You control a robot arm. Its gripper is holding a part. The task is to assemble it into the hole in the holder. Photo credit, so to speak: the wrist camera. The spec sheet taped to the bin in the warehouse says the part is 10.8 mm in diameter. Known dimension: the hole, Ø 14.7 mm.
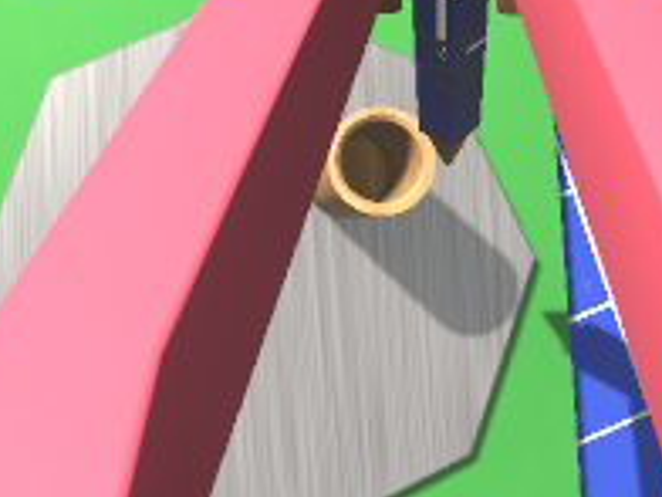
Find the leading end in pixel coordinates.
(447, 163)
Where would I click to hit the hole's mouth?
(382, 160)
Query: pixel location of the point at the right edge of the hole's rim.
(423, 161)
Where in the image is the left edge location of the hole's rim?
(340, 159)
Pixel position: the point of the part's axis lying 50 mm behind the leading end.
(448, 24)
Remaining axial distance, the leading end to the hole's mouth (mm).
Unclear when looking along the axis: roughly 0 to 21 mm. A side view would help.
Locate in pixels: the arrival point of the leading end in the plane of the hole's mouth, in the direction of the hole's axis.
(441, 164)
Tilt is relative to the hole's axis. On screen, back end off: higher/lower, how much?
Higher, 18°
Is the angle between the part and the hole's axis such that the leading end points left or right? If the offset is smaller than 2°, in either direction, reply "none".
right
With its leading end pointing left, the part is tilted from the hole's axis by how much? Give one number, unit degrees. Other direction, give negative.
-12
